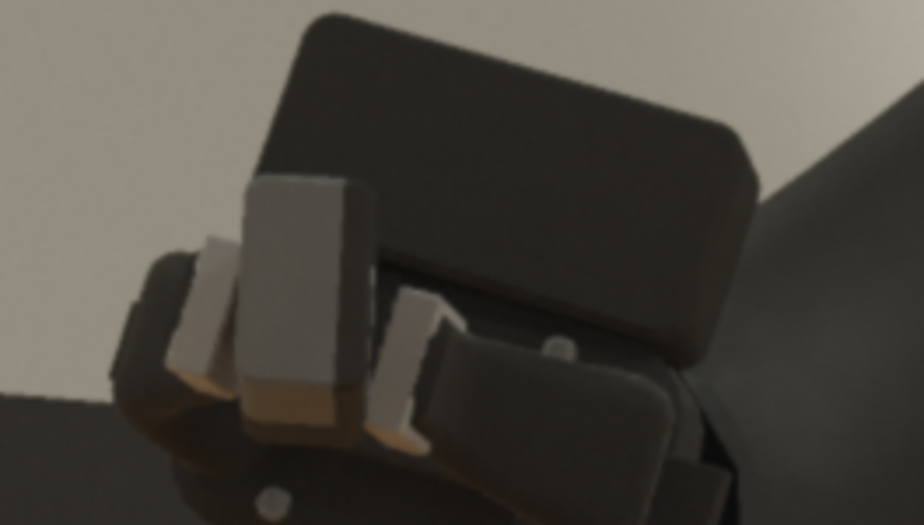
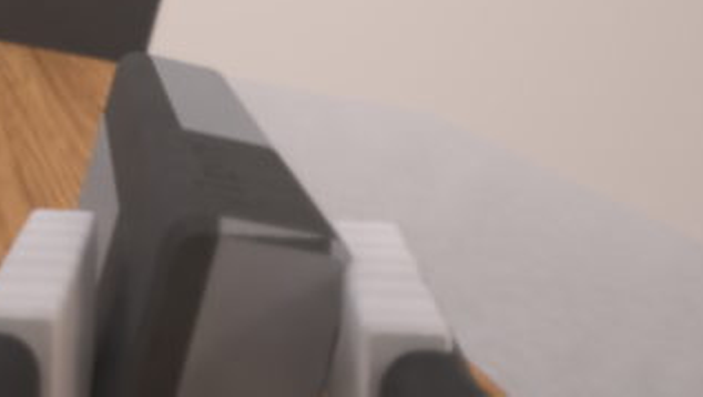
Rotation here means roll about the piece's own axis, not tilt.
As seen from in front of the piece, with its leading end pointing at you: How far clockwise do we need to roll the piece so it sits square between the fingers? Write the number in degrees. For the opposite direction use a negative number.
15
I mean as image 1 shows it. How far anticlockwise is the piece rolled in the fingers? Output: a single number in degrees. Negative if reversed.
15
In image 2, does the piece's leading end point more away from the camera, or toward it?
Away
